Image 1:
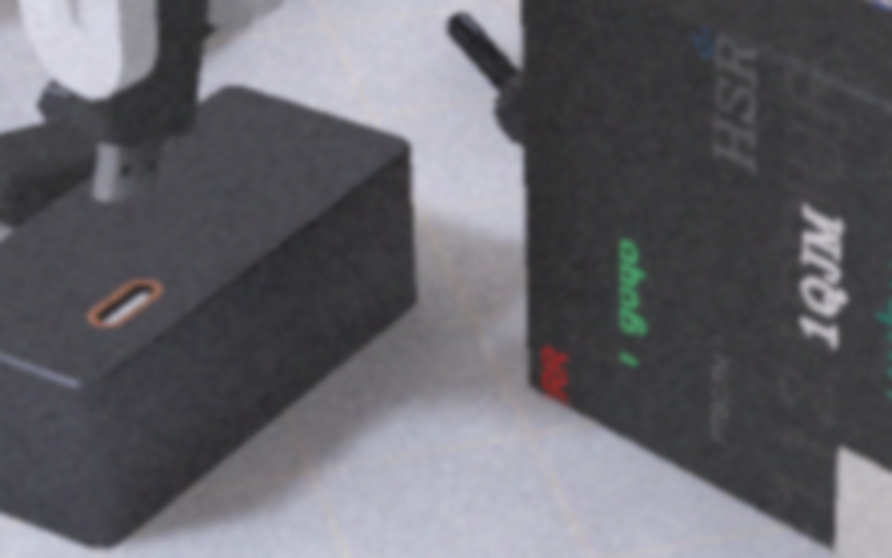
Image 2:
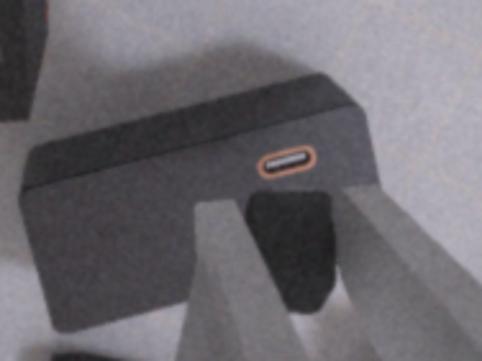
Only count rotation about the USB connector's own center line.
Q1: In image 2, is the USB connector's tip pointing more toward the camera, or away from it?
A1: away

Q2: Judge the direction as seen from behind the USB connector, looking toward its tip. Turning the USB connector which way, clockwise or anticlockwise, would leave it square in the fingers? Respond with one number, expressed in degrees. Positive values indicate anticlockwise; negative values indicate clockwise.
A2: 0
